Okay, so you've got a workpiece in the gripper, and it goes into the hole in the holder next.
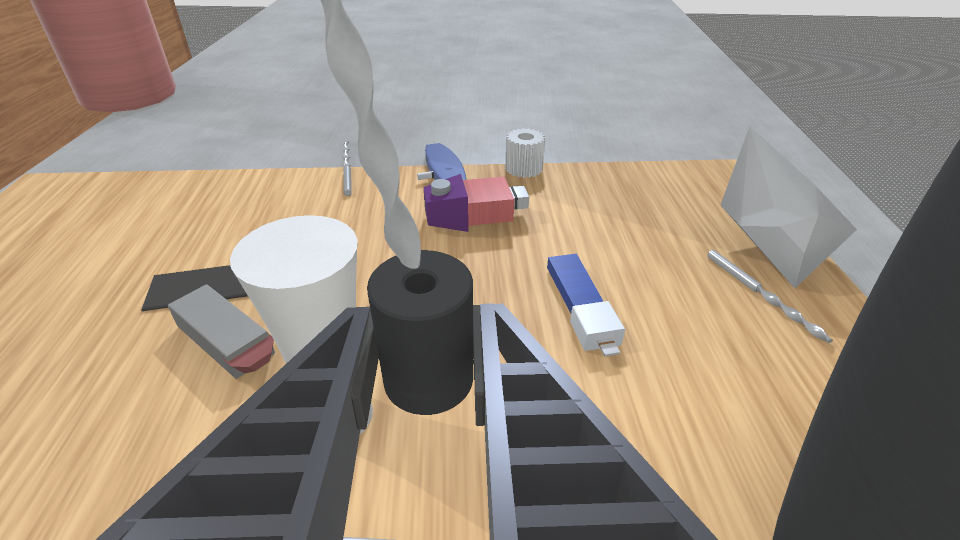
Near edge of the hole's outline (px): [421, 291]
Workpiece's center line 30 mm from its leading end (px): [341, 34]
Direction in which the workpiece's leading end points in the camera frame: [0.17, 0.80, 0.58]
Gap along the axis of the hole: 7.3 mm
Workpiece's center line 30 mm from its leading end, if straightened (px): [386, 36]
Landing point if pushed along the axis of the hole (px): [413, 299]
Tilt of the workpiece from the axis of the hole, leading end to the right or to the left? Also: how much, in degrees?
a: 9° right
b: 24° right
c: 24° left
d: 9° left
a
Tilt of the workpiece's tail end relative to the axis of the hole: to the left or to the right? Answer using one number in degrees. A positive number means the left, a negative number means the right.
9
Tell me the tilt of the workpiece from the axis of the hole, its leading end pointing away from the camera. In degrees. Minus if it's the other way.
-6
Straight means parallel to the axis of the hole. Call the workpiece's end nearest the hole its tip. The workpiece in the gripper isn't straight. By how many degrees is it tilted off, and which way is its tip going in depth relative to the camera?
6°, tip toward the camera
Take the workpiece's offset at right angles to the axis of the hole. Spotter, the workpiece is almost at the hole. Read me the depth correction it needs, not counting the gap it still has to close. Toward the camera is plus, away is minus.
-4.0 mm
